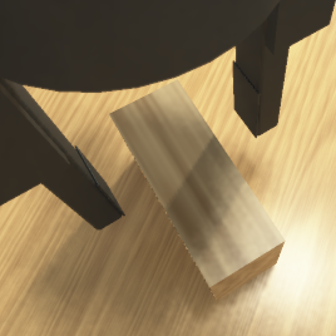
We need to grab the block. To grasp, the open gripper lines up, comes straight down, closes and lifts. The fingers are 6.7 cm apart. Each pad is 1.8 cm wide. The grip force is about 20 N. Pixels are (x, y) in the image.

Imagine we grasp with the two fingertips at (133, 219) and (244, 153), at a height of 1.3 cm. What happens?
It's held firmly, and lifts cleanly.
